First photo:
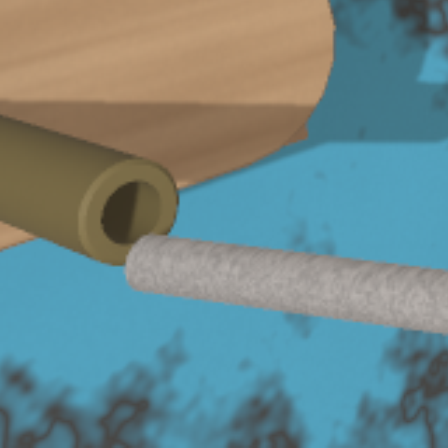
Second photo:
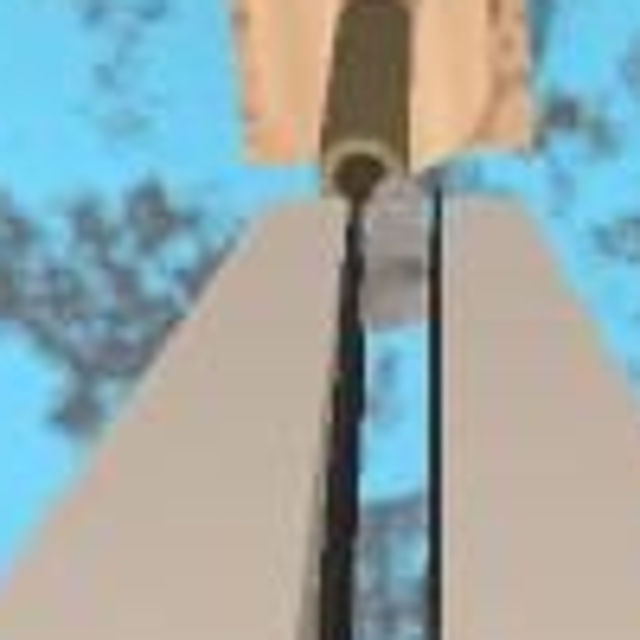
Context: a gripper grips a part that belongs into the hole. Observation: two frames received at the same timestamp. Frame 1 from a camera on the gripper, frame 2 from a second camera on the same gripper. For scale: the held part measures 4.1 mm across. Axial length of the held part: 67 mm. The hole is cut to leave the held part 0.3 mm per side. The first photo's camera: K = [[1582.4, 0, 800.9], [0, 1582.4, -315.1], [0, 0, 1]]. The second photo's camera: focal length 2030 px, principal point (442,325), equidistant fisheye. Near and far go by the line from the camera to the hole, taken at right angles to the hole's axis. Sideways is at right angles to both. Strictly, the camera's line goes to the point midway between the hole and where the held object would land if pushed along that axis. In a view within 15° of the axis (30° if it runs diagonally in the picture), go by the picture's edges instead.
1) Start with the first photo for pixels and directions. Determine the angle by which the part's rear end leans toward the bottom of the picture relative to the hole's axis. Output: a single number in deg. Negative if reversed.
-9

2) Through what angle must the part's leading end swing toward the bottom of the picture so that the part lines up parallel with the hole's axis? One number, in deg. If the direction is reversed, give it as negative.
-9

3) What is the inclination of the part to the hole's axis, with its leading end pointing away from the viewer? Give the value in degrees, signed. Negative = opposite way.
-17

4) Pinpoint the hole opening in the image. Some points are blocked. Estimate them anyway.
(131,212)

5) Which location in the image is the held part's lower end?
(141,261)

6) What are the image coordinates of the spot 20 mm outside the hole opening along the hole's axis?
(268,261)

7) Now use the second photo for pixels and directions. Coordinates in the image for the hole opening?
(361,178)

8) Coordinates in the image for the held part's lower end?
(396,198)

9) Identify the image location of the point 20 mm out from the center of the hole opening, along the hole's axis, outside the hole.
(352,282)

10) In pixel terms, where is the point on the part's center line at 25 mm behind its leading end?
(396,227)

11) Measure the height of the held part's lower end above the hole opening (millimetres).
2.7

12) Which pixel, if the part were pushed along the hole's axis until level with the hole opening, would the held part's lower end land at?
(397,185)

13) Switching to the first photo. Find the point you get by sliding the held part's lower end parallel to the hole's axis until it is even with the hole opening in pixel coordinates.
(125,255)

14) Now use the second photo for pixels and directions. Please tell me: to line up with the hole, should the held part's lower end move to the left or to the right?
left

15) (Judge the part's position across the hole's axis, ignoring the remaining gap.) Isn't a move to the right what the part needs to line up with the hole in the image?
No

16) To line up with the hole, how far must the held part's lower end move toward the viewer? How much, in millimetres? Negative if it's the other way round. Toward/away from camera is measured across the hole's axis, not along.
0.4

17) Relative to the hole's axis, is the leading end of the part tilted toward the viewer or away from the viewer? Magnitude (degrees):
19° away

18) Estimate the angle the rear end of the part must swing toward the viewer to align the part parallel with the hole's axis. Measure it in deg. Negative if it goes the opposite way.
-19
